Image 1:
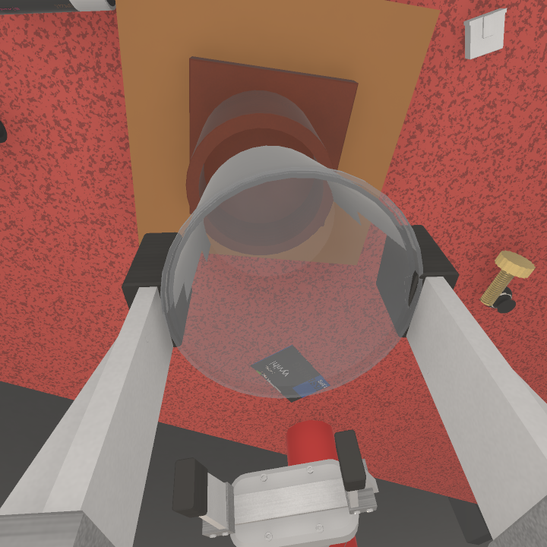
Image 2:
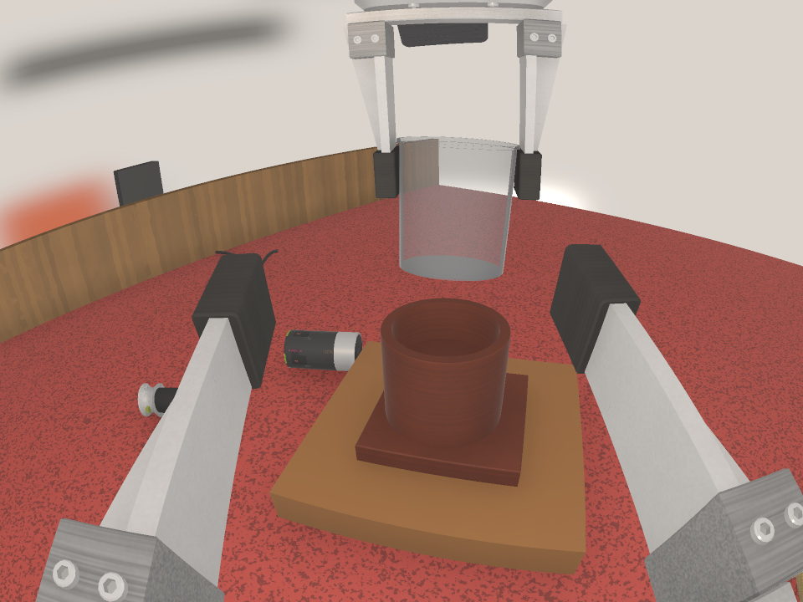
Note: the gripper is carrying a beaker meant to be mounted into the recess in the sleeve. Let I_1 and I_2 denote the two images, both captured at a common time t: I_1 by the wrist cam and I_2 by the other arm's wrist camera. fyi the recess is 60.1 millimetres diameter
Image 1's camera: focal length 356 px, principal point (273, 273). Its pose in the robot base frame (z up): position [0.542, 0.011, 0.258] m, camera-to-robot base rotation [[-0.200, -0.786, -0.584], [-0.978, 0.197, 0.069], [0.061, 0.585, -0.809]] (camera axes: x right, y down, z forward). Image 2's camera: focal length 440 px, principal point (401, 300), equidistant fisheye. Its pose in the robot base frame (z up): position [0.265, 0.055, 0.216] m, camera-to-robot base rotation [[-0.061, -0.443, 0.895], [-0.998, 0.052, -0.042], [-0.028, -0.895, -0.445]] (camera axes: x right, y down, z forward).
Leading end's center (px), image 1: (269, 217)
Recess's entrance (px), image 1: (261, 193)
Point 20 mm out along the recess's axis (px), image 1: (263, 211)
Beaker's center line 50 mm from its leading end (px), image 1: (286, 272)
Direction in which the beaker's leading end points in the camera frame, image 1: [-0.10, -0.45, 0.89]
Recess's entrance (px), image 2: (445, 326)
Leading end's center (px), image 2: (451, 267)
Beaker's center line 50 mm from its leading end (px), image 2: (456, 171)
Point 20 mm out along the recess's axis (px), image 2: (446, 293)
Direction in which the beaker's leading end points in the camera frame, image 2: [-0.04, 0.95, 0.30]
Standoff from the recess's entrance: 33 mm
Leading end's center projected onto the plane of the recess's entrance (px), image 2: (450, 322)
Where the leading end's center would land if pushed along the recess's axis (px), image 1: (266, 185)

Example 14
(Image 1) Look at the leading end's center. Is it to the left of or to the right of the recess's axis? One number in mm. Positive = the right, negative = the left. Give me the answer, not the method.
2

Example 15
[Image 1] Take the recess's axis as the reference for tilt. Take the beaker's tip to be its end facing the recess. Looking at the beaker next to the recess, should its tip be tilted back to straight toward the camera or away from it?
Its tip should be tilted back toward the camera.

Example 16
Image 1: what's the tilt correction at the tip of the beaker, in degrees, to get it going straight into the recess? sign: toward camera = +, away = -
+9°

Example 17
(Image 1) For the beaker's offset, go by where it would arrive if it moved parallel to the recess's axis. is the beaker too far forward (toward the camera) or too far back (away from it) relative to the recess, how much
too far forward, 4 mm

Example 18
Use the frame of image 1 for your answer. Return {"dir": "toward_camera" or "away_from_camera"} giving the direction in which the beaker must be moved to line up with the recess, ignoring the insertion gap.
{"dir": "away_from_camera"}

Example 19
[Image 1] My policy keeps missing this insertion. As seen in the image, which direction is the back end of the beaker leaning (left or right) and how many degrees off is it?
Right, 3 degrees

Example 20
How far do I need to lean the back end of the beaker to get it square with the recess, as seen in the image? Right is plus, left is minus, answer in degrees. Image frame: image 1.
-3°

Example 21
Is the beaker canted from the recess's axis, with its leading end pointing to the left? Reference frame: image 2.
Yes

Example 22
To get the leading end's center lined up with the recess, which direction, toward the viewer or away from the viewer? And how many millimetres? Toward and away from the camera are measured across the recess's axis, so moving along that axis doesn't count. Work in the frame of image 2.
Toward, 4 mm

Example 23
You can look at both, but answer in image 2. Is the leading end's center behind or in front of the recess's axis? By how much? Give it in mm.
Behind, 4 mm

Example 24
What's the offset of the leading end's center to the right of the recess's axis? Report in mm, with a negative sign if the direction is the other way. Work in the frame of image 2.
2

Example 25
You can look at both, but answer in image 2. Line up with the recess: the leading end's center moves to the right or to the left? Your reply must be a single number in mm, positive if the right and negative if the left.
-2
